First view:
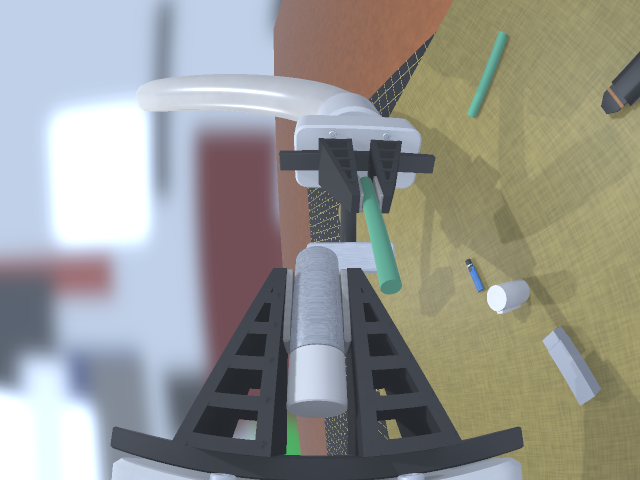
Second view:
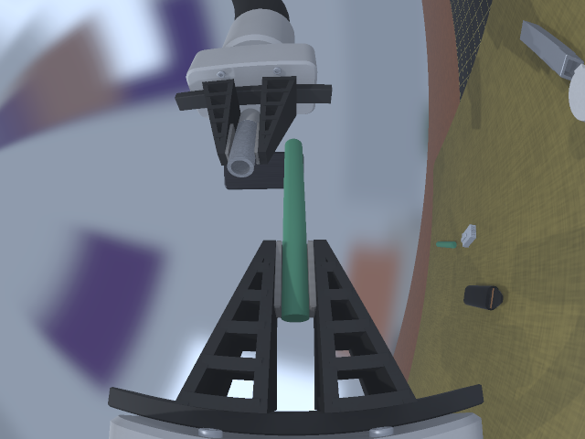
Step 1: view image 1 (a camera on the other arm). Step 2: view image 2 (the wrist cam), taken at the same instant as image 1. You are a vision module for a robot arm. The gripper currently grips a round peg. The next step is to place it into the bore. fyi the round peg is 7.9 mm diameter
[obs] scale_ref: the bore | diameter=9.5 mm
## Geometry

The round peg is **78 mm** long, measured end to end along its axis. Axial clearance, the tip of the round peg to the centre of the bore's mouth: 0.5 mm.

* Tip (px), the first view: x=391, y=287
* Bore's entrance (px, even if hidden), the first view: x=317, y=262
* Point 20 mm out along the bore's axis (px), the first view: x=317, y=224
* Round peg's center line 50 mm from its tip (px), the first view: x=372, y=209
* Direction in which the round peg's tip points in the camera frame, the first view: [0.00, 0.62, -0.79]
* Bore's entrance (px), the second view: x=240, y=167
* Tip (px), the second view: x=293, y=145
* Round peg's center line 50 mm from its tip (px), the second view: x=294, y=237
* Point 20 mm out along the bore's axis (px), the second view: x=234, y=197
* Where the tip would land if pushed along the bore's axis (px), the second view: x=293, y=145
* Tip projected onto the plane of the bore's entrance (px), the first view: x=391, y=288
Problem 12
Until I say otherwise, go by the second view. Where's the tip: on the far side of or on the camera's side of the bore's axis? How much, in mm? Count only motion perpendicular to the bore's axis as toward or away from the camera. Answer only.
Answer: Camera's side, 17.2 mm
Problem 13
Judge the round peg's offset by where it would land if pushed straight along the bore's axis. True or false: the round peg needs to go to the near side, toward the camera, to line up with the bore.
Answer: False
